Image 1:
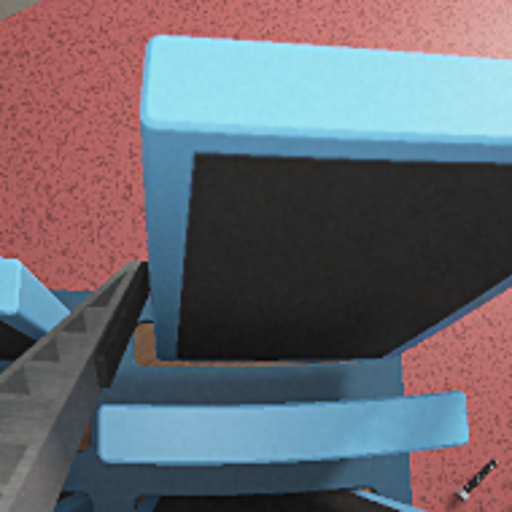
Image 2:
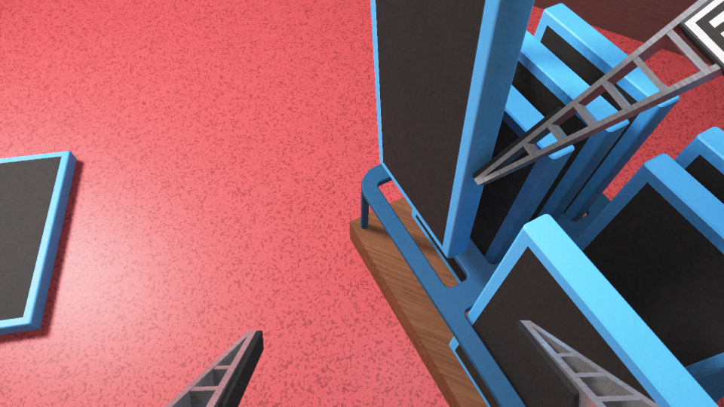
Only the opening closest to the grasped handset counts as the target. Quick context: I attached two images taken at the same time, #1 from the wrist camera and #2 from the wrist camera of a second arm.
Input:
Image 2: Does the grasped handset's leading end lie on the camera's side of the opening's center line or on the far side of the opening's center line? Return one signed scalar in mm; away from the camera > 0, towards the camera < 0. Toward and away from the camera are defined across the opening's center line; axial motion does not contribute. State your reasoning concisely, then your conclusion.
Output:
Tip at (420, 202), opening at (420, 227)
Gap along the axis ≈ 14.1 mm
Pushed straight in, it lands at (416, 216)
Its miss has a component of 9.8 px away from the camera
Scale that way ≈ 1.61 px/mm
Offset = 9.8 / 1.61 = 6.1 mm
Final answer: 6.1
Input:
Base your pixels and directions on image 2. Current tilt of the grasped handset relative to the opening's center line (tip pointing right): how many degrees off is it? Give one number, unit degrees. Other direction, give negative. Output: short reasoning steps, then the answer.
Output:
Tip at (420, 202)
50 mm back along its center line: (424, 137)
If it were straight, that would be at (434, 137)
The difference has a component of 9.4 px left
At about 2.42 px/mm, that's 9.4 / 2.42 = 3.9 mm
Its upper end leans asin(3.9 / 50) = 4° that way, so its tip points right
Final answer: 4
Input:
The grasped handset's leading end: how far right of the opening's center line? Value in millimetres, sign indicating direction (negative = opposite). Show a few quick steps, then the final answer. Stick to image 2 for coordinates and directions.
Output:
Tip at (420, 202), opening at (420, 227)
Gap along the axis ≈ 14.1 mm
Pushed straight in, it lands at (416, 216)
Its miss has a component of 5.9 px left
Scale that way ≈ 1.9 px/mm
Offset = 5.9 / 1.9 = 3.1 mm
Final answer: -3.1
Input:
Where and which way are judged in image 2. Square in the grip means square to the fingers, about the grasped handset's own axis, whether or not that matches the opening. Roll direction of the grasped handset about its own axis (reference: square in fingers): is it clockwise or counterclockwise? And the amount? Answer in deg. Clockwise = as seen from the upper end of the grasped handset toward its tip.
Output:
counterclockwise, 1°
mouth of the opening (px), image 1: (250, 344)
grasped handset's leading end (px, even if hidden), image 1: (277, 344)
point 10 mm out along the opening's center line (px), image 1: (253, 340)
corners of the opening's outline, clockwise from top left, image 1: (133, 321), (364, 318), (367, 361), (133, 365)
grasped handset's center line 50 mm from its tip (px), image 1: (312, 302)
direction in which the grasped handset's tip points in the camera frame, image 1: [-0.17, 0.53, 0.83]
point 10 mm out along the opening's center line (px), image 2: (422, 217)
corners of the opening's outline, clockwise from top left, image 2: (376, 183), (397, 174), (470, 276), (447, 289)
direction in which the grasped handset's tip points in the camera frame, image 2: [0.07, 0.53, 0.84]
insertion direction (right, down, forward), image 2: [-0.01, 0.53, 0.85]
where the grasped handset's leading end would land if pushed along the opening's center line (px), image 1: (272, 349)
